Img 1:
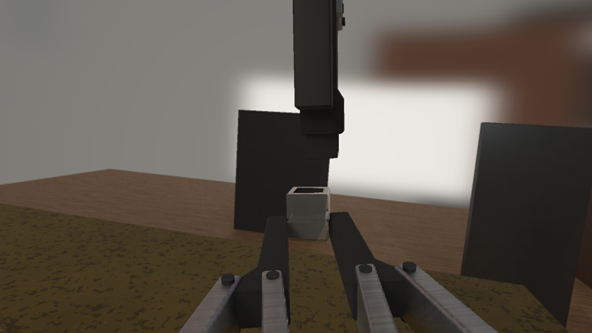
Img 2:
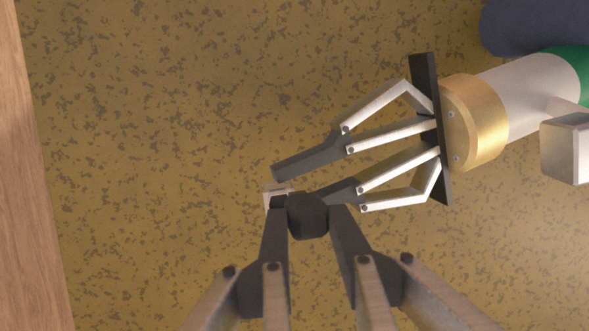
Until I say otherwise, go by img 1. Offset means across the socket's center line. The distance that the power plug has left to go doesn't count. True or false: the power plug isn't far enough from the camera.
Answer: True

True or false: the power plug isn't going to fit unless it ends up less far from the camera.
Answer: False

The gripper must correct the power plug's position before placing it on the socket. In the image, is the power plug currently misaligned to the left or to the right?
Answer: To the right

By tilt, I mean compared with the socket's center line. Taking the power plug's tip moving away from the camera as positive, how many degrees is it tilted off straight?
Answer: 5.7°
